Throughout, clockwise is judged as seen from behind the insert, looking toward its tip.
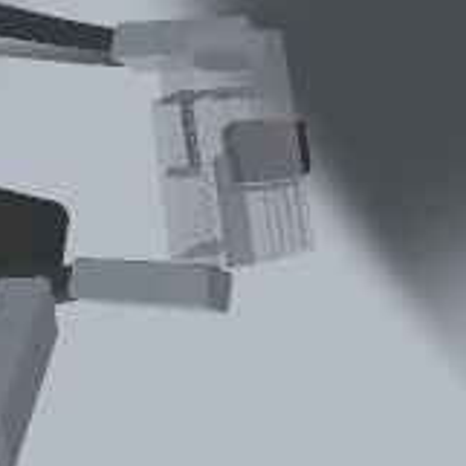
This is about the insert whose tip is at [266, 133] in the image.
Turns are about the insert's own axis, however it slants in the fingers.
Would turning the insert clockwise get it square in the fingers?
No
